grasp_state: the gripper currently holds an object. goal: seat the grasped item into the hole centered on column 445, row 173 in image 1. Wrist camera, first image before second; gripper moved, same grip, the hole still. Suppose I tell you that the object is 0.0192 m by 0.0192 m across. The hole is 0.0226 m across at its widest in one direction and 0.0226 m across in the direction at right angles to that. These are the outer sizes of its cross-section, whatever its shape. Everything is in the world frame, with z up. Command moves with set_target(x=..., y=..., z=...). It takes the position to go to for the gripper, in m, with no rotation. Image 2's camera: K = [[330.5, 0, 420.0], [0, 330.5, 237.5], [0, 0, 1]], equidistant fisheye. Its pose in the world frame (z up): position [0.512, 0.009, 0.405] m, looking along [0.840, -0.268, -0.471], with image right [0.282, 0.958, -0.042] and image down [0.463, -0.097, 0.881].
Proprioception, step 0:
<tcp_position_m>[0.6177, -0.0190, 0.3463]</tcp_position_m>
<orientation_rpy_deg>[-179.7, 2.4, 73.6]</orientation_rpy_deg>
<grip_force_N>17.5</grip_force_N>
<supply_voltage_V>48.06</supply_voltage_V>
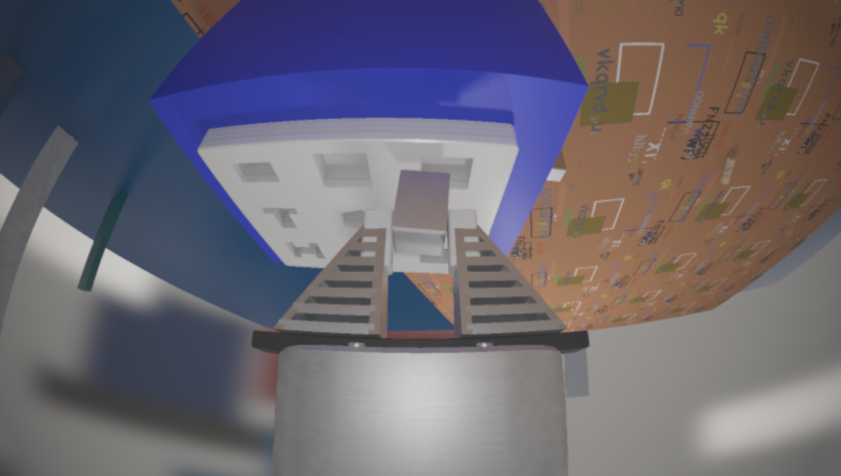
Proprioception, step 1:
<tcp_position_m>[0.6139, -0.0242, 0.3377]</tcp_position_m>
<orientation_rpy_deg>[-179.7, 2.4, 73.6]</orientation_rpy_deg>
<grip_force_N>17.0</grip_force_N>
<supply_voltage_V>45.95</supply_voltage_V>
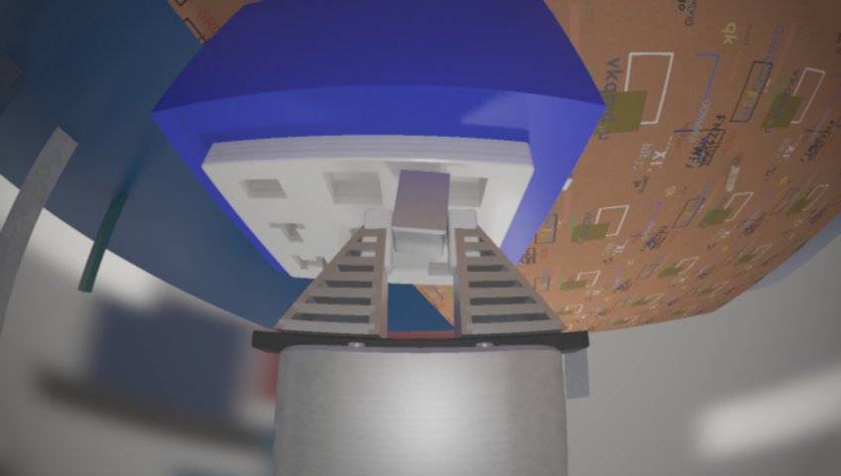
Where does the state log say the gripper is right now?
[0.6139, -0.0242, 0.3377]
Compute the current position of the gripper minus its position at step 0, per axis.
[-0.0038, -0.0052, -0.0086]
